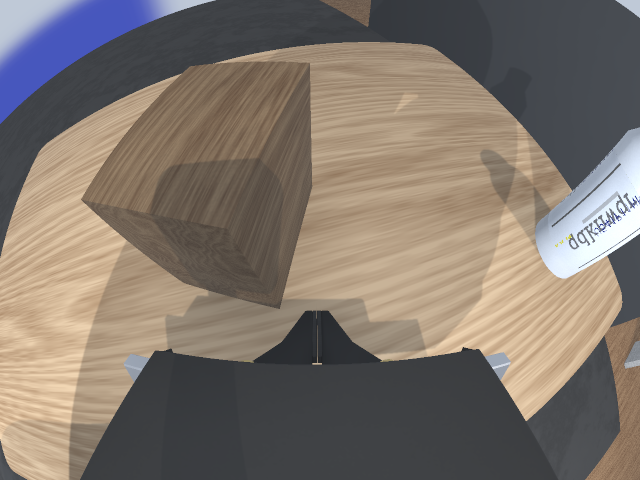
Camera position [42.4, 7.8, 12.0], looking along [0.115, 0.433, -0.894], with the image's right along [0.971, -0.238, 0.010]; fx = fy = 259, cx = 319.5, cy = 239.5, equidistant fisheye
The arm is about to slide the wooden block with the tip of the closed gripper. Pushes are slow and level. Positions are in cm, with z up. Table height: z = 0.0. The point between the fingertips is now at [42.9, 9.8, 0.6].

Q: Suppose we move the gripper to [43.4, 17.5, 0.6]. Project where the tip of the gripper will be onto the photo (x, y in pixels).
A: [293, 177]

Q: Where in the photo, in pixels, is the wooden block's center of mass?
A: [228, 188]

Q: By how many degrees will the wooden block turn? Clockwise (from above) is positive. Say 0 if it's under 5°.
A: -22

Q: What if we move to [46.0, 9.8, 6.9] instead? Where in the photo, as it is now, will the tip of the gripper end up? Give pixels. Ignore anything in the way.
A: [438, 232]

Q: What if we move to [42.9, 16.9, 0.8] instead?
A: [286, 184]

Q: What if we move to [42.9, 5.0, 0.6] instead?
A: [343, 416]
